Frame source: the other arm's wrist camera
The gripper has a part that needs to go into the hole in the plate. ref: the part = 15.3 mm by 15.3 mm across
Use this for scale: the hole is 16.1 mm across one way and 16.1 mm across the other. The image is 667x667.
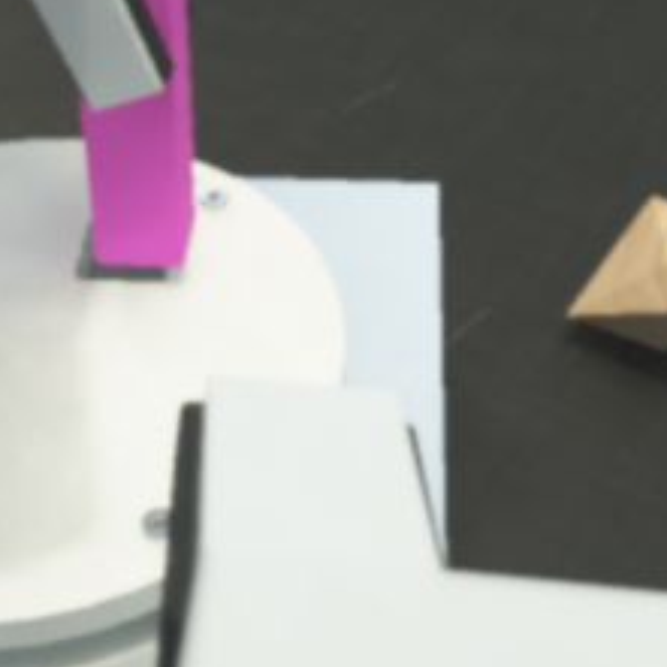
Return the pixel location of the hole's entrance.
(125, 250)

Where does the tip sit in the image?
(147, 240)

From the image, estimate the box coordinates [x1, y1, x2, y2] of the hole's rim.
[74, 220, 175, 281]

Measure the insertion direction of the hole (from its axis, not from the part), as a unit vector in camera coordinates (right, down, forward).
[0.04, 0.75, 0.66]

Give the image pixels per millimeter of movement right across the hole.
5.5

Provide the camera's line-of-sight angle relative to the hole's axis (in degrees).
49

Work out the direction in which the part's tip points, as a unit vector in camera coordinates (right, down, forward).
[0.02, 0.82, 0.57]

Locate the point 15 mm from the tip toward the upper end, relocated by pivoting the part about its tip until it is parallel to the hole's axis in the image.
(140, 174)

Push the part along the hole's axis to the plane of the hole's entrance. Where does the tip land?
(149, 257)

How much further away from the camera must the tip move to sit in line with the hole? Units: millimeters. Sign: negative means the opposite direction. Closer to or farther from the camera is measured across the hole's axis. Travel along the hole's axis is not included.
+2.7

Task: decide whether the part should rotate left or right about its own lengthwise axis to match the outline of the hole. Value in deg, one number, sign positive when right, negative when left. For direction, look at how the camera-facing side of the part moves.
+1

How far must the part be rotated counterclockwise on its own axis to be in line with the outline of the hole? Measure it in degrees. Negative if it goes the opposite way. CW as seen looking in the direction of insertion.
+1

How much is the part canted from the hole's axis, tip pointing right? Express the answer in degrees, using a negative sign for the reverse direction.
-2

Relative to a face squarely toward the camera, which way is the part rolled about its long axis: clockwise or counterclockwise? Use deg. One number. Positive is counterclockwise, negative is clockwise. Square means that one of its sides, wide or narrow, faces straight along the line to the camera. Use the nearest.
-12

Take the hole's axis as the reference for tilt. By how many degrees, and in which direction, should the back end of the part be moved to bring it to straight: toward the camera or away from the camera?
6°, toward the camera

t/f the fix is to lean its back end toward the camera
true
